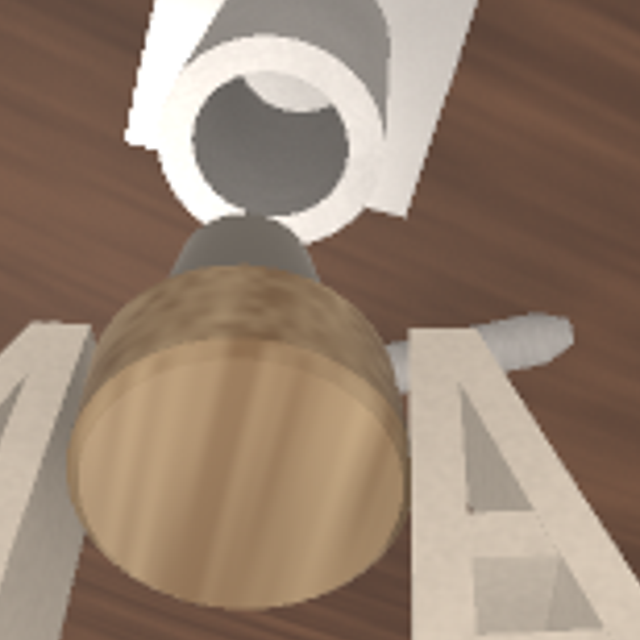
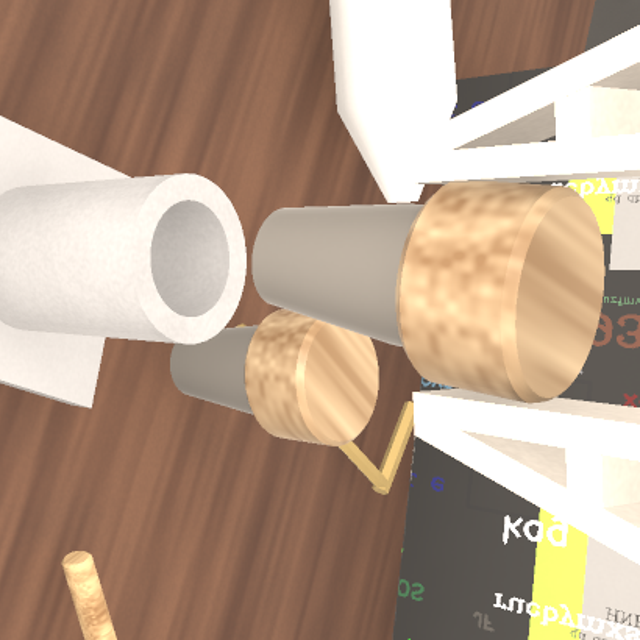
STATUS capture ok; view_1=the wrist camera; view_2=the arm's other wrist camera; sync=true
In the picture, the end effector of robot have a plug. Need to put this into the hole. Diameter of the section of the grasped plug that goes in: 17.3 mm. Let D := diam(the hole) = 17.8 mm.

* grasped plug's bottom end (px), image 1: [245, 274]
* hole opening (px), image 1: [269, 146]
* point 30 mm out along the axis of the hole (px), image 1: [227, 286]
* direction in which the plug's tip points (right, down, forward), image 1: [-0.13, -0.30, 0.94]
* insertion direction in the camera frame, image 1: [0.00, -0.37, 0.93]
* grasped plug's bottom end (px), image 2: [280, 256]
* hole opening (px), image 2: [191, 258]
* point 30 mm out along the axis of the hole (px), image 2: [378, 259]
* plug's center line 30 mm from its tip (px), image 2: [523, 291]
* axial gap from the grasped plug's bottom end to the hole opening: 19 mm
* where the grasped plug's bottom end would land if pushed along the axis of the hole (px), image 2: [167, 256]
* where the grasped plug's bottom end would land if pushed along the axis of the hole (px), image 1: [269, 187]

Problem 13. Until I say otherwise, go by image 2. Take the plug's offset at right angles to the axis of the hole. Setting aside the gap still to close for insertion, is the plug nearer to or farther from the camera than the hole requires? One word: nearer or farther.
nearer

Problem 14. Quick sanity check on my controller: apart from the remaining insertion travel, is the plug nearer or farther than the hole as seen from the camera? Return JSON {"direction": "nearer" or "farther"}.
{"direction": "nearer"}

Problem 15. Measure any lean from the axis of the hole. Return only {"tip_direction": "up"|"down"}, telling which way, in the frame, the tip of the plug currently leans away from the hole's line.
{"tip_direction": "up"}

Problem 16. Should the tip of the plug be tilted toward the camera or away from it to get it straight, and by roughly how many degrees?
Away from the camera, 4°

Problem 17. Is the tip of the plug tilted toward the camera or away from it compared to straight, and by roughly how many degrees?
Toward the camera, 4°

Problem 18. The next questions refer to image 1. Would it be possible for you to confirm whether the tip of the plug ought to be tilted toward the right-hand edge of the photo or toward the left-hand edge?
It ought to be tilted toward the right-hand edge.
